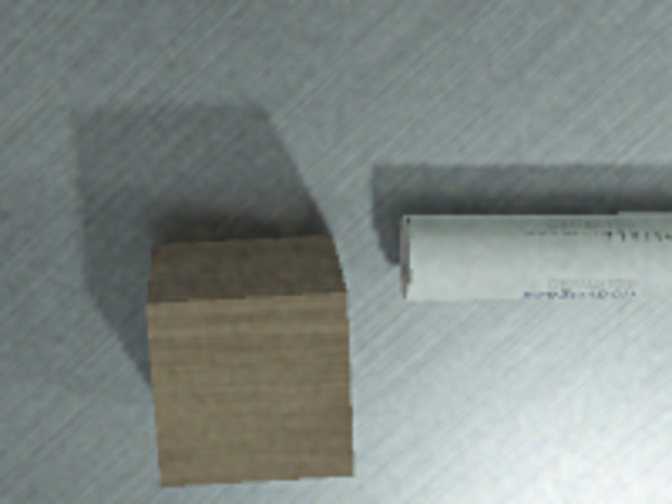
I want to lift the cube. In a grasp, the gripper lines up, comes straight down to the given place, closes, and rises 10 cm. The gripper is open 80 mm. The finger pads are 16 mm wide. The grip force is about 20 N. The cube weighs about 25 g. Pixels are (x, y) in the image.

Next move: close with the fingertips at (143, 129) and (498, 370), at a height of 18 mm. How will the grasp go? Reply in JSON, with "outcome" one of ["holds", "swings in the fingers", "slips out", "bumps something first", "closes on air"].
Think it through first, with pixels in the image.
Way in: clear.
The fingers overlap it by 17 mm from their tips.
They meet a corner or a slope.
That's too steep for friction to hold.
Answer: {"outcome": "slips out"}
